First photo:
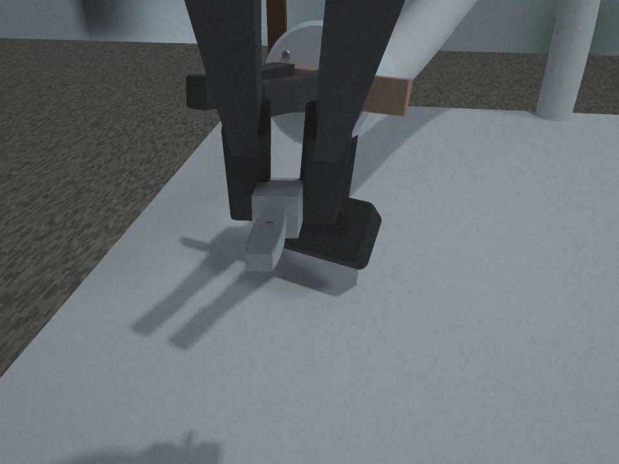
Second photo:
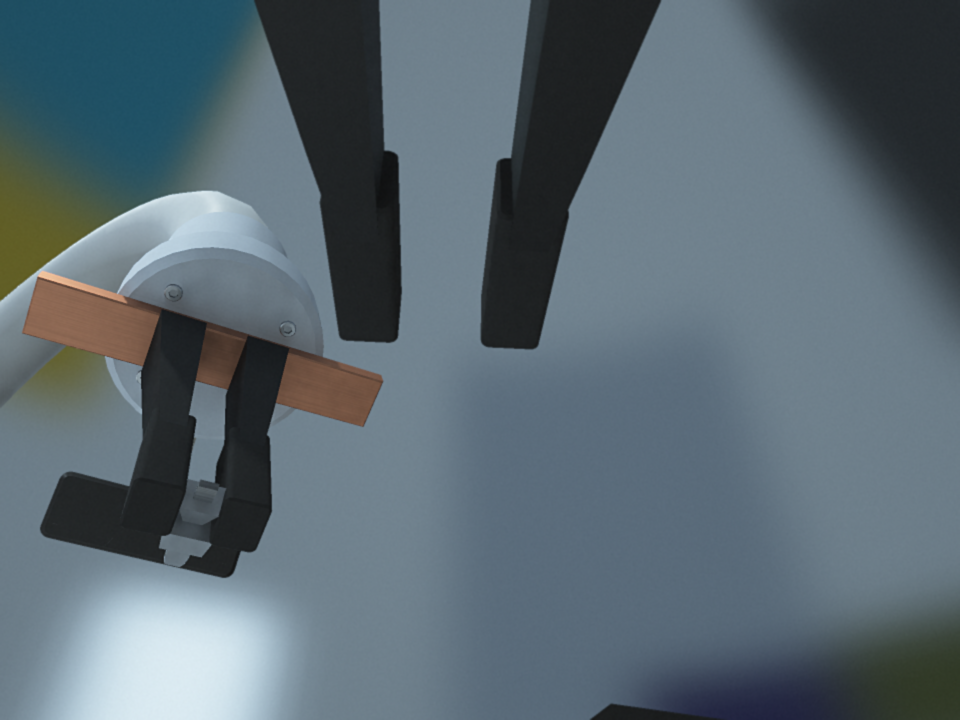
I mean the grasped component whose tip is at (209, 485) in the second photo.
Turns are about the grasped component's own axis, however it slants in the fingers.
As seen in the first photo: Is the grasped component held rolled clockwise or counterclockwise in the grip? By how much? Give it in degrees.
counterclockwise, 3 degrees
